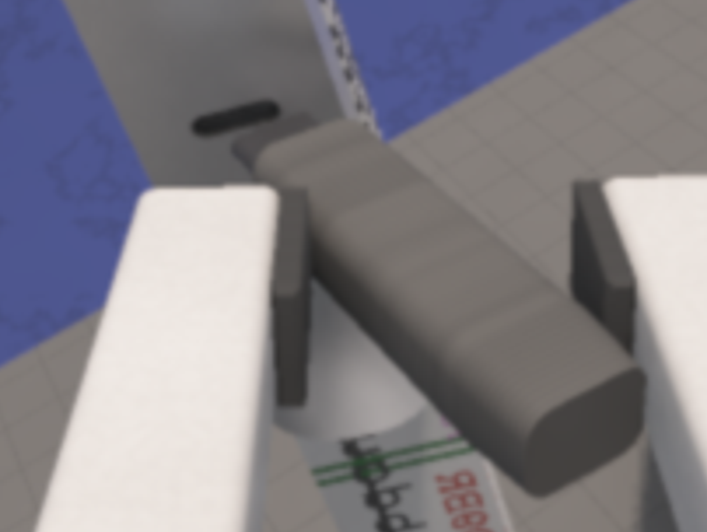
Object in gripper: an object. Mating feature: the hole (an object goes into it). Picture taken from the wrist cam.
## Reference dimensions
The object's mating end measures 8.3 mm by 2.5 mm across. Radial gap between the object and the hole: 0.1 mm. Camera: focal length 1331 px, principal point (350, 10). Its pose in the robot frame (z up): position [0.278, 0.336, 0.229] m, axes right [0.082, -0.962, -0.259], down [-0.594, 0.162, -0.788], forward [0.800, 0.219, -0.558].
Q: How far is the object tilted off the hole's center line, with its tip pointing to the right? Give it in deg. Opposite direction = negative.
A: -26.9

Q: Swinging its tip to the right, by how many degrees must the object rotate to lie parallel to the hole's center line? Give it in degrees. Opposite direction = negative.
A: 26.9

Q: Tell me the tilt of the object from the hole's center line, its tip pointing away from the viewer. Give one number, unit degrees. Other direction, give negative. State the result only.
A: 9.3

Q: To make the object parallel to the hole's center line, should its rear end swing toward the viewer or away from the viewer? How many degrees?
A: 9.3 degrees away

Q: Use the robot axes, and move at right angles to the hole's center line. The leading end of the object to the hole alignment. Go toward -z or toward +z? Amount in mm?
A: 1.1 mm +z

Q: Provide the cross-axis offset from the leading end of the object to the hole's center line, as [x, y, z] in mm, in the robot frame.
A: [-0.4, 2.9, 1.1]

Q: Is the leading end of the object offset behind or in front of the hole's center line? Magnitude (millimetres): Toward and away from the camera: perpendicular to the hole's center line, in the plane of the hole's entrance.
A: 0.2 mm behind

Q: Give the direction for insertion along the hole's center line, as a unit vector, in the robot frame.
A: [0.99, 0.15, 0.00]

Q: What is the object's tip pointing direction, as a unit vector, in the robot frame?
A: [0.80, 0.60, -0.01]

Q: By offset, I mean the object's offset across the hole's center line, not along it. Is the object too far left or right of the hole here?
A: right

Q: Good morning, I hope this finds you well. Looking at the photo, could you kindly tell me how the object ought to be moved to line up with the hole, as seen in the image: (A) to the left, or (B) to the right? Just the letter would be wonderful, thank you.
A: A

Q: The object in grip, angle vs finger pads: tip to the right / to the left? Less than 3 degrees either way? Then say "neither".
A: Left

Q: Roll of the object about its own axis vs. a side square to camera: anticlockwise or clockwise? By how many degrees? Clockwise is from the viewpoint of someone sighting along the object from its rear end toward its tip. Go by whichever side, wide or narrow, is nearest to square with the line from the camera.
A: 33.4 degrees clockwise

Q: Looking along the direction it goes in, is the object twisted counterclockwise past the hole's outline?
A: No.

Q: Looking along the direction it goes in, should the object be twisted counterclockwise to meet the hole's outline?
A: Yes.

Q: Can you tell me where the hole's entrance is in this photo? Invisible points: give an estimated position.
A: (235, 119)

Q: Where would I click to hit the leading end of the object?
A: (270, 133)

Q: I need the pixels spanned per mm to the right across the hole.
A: 11.1

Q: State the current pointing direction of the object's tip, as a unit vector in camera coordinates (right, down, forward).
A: [-0.51, -0.37, 0.77]

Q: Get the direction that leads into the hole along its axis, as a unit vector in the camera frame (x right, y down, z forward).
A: [-0.07, -0.56, 0.82]

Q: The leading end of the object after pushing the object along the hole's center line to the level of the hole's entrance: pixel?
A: (270, 120)

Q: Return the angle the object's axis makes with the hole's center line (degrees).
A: 28.4
